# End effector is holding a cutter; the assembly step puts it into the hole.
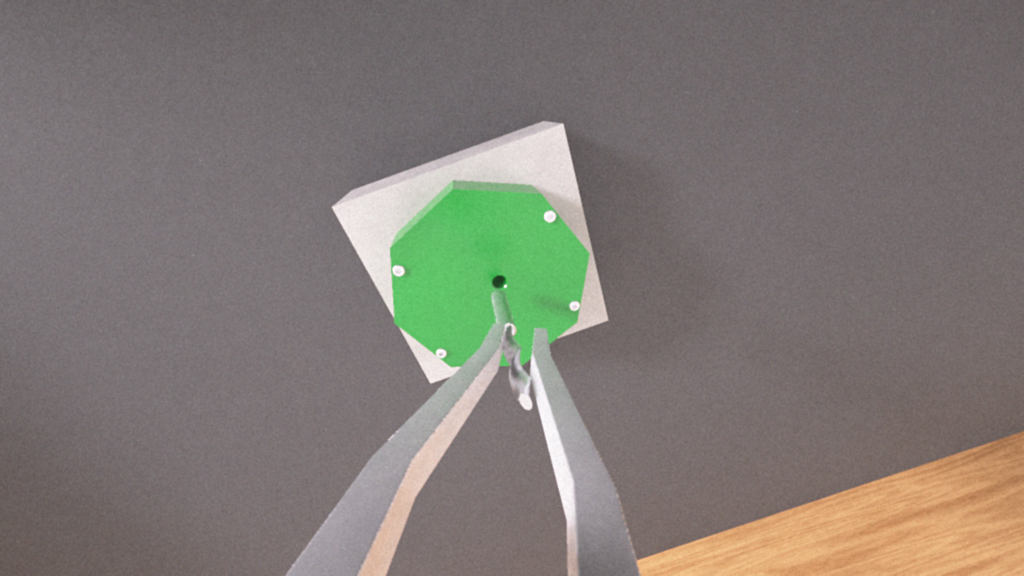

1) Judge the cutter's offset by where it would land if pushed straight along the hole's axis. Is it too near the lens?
No
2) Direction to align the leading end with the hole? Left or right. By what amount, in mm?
3 mm right
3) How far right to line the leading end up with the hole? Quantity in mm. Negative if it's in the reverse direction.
3
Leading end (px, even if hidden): (498, 295)
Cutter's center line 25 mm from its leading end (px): (504, 318)
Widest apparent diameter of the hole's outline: 15 px
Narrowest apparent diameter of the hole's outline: 13 px
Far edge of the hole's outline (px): (501, 288)
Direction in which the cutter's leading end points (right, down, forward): [-0.15, -0.43, 0.89]
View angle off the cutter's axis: 27.8°
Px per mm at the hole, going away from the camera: 1.6
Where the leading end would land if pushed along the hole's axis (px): (495, 285)
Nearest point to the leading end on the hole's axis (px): (502, 292)
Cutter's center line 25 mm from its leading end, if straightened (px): (504, 318)
